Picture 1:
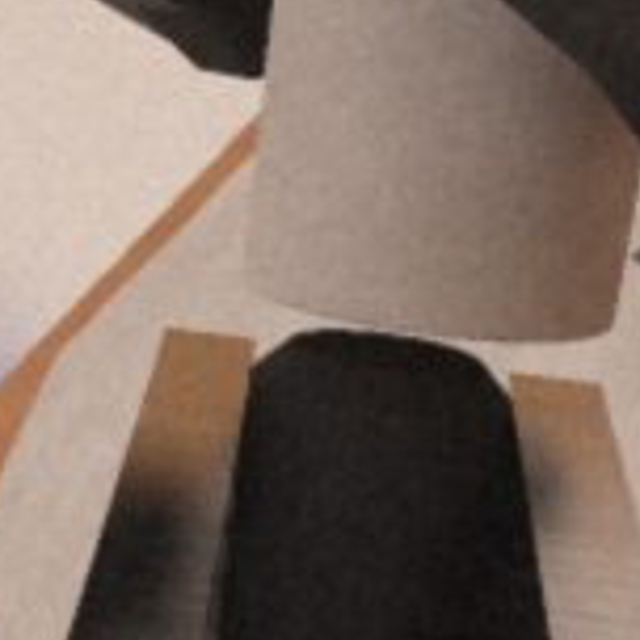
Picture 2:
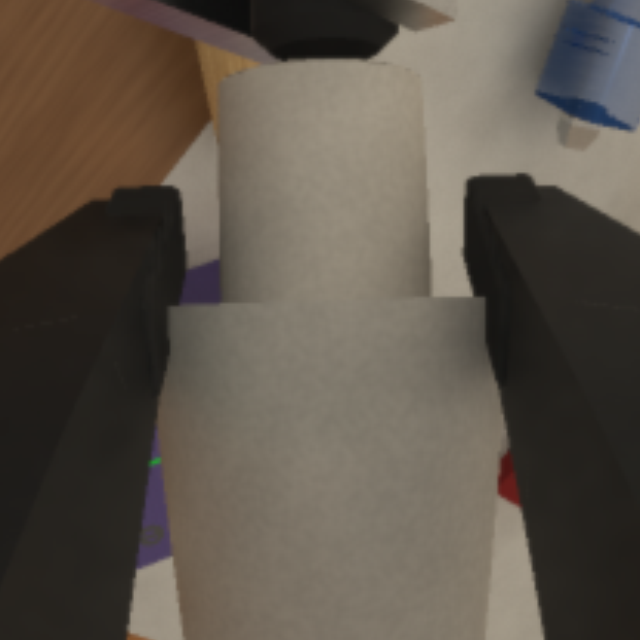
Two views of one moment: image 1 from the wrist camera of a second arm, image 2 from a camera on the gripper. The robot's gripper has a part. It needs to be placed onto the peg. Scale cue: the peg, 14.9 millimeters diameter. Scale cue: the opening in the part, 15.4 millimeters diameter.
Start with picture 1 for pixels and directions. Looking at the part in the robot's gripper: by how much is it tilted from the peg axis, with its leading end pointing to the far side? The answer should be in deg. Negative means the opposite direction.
0
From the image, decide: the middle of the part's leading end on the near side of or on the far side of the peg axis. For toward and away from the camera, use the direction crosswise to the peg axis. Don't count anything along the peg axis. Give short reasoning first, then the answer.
Picture 1: leading end at (425, 302), peg at (385, 350)
Picture 2: leading end at (319, 83), peg at (325, 52)
Let g be the gap along the axis, d the offset away from picture 1's camera, and s the offset to the right in picture 1
s ≈ 1.8 mm
In picture 1 it looks 2.9 mm out along the axis: 0.98 g + 0.19 d = 2.9
In picture 2 it looks -0.8 mm across the axis (right is positive): 0.69 d - 0.72 s = -0.8
Solving: g = 2.8 mm, d = 0.7 mm
Final answer: Far side
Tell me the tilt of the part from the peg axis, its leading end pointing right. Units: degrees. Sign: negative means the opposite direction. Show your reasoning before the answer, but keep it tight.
Leading end at (425, 302)
10 mm back along its center line: (453, 118)
If it were straight, that would be at (453, 118)
The difference has a component of 0.0 px right
At about 18.73 px/mm, that's 0.0 / 18.73 = 0.0 mm
Its rear end leans asin(0.0 / 10) = 0° that way
Final answer: 0
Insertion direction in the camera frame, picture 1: [-0.11, 0.94, 0.33]
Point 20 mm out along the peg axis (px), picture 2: (332, 253)
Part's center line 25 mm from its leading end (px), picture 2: (327, 334)
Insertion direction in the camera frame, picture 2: [-0.02, -0.97, 0.23]
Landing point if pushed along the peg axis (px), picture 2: (318, 57)
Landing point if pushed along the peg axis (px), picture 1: (417, 352)
